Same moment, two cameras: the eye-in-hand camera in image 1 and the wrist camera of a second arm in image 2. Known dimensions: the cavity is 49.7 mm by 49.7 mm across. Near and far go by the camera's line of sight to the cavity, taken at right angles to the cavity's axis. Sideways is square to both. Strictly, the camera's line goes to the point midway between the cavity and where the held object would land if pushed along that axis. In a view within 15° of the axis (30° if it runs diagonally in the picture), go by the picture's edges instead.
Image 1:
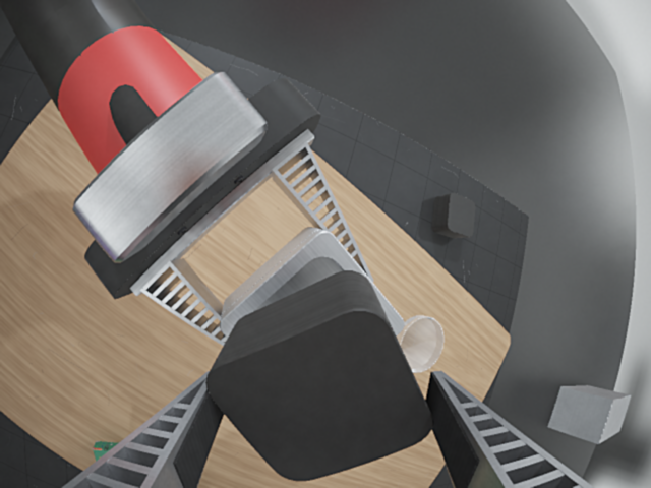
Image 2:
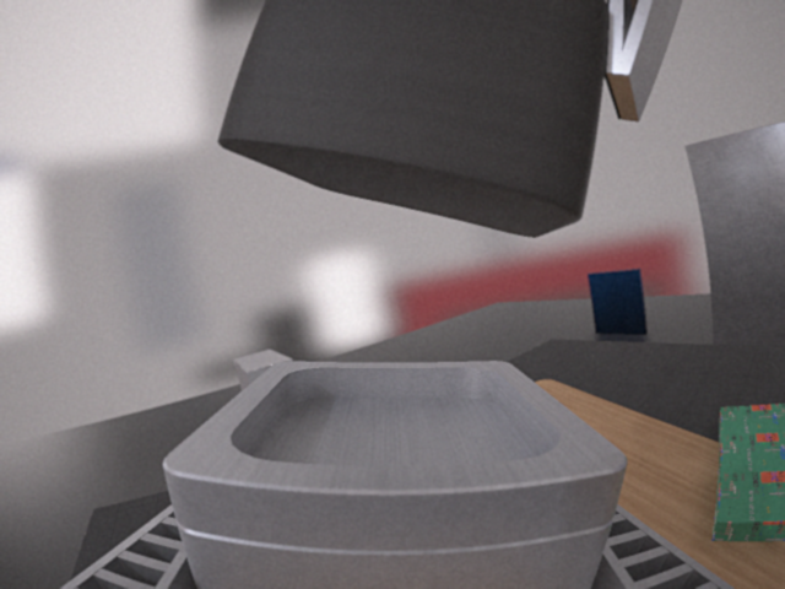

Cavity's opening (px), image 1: (318, 328)
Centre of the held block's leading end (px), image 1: (323, 355)
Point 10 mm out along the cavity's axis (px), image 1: (323, 337)
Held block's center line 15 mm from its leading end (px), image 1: (324, 382)
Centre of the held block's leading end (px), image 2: (407, 196)
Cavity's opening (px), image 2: (394, 401)
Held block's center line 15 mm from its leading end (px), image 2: (428, 109)
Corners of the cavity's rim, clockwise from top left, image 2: (293, 366), (491, 366), (581, 452), (210, 454)
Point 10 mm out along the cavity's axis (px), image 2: (394, 348)
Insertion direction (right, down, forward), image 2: [0.00, 1.00, 0.06]
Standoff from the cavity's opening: 35.8 mm
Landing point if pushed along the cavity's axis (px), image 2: (406, 416)
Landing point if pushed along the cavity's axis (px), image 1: (303, 319)
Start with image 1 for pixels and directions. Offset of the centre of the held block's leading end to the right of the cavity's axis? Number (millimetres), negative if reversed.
-3.5
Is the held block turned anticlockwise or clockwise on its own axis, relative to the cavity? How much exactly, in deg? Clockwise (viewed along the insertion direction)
13° clockwise
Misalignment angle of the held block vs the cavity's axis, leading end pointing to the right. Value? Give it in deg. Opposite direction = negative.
14
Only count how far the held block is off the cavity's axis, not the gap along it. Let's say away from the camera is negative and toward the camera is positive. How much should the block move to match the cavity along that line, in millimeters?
-7.0 mm
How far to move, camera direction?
7.0 mm away from the camera.
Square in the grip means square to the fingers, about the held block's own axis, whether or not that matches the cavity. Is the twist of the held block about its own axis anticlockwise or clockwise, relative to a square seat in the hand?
Anticlockwise
